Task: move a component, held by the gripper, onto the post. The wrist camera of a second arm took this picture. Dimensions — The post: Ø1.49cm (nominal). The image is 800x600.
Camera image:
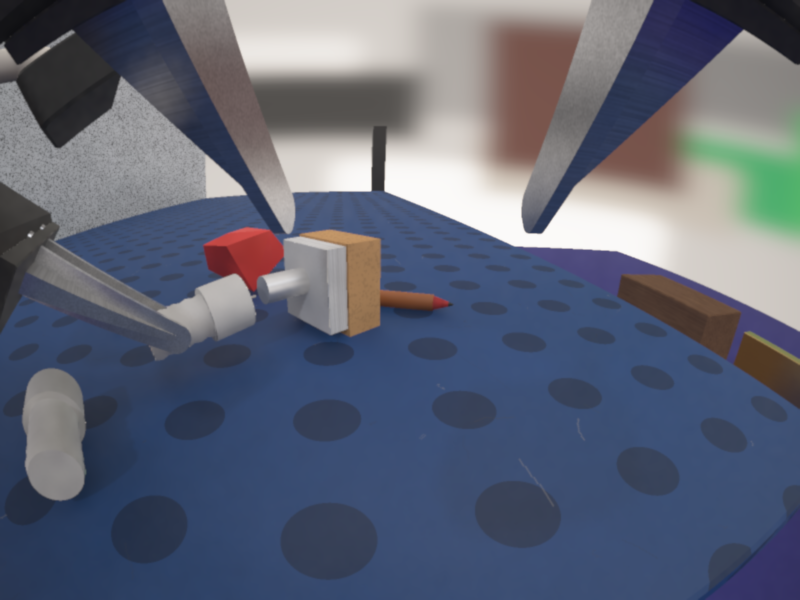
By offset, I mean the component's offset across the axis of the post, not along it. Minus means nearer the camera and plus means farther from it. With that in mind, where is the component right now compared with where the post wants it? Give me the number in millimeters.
-4.0 mm
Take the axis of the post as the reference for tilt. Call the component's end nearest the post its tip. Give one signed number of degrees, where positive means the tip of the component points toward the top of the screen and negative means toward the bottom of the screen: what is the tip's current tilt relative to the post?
7
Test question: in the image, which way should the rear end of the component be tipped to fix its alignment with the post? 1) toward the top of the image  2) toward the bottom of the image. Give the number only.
1
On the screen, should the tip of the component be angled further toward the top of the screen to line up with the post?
No
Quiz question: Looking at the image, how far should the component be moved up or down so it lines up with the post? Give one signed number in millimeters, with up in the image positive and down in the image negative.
+2.1 mm
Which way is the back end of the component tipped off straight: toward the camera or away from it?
The back end is tipped away from the camera.
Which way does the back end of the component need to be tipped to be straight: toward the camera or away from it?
The back end needs to be tipped toward the camera.
